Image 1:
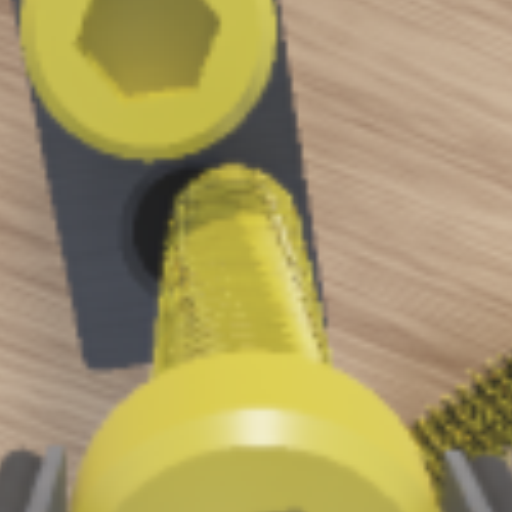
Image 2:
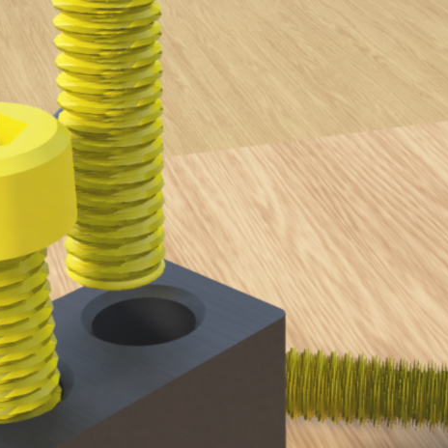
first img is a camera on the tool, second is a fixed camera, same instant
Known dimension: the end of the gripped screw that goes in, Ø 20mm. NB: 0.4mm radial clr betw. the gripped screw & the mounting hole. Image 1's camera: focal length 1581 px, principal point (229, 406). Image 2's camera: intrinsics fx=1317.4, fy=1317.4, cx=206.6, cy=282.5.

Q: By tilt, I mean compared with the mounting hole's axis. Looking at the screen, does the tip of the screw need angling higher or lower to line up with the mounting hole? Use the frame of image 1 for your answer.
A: Lower

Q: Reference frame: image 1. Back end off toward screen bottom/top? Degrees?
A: Toward screen bottom, 2°

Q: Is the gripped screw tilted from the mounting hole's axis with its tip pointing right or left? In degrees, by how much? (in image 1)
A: 0°

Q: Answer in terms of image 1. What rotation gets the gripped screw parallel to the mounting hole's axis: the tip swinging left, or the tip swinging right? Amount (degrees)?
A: 0°

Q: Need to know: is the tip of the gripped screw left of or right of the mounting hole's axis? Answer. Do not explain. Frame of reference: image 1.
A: Right

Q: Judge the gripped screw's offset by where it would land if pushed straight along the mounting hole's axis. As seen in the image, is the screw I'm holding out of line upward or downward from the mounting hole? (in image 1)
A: upward

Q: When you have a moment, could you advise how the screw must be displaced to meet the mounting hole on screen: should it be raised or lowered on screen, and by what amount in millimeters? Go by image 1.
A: Lowered, 2 mm

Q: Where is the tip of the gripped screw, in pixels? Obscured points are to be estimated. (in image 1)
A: (233, 229)

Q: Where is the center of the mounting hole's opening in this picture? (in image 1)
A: (198, 234)

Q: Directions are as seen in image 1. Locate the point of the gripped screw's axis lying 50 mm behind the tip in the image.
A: (239, 325)

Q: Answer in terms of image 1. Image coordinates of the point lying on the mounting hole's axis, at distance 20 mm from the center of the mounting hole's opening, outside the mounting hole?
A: (197, 261)

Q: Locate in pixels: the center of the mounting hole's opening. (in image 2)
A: (143, 313)

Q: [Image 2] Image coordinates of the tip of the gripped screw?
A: (115, 269)

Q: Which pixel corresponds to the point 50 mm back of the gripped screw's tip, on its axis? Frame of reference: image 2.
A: (107, 18)

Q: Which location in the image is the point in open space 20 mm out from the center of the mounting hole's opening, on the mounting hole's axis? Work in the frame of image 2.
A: (137, 222)

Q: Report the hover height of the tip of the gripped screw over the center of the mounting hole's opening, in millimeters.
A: 8 mm

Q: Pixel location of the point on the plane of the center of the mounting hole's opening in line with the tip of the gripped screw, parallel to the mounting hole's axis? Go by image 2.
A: (118, 307)

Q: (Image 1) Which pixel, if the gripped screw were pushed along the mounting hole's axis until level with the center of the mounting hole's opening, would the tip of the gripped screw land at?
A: (232, 219)

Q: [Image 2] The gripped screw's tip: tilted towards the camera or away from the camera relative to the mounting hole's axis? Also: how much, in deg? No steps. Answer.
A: Towards, 1°

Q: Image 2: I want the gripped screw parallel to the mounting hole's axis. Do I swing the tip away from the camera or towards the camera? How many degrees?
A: Away, 1°
